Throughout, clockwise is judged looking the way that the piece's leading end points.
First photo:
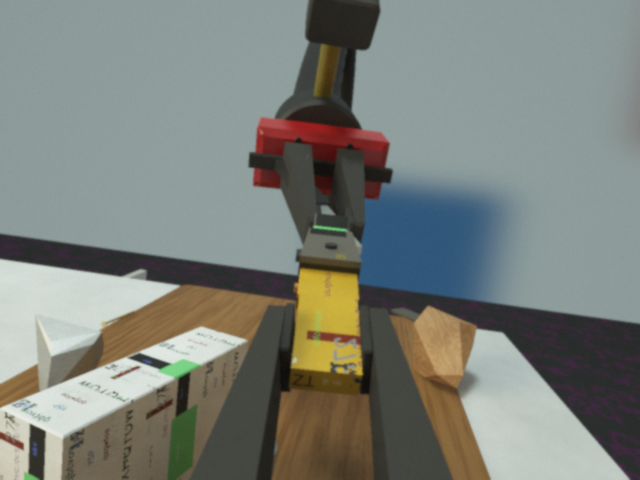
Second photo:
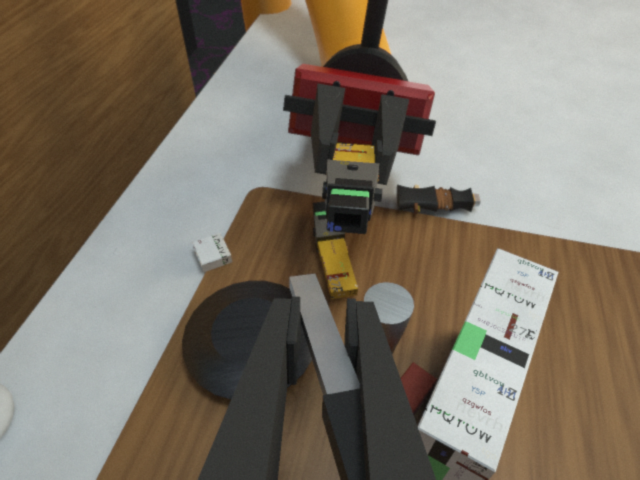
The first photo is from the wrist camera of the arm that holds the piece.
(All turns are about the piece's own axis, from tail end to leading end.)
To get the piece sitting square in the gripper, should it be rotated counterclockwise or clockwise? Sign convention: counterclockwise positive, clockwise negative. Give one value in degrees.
+5.6
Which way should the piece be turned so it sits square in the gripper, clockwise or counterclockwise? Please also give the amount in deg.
5.6° counterclockwise
